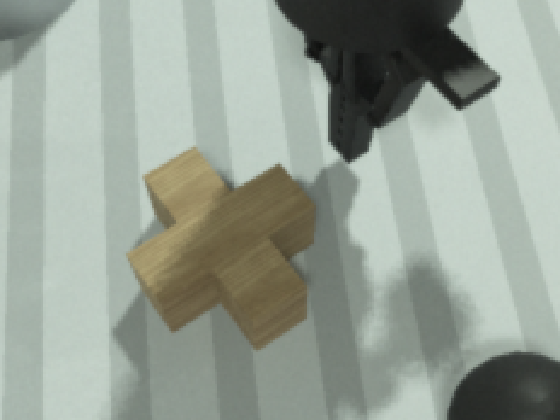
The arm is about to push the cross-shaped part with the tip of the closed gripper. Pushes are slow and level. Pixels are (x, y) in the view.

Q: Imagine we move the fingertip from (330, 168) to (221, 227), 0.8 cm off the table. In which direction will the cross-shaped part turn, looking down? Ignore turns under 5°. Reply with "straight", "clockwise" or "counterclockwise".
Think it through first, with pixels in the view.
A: In the view, it goes mostly left.
The center of mass is at (225, 248). Projected to the push's height, it's at (227, 257).
The push's line passes above the center of mass.
Pushing left, above the center of mass, turns it counterclockwise.
Answer: counterclockwise
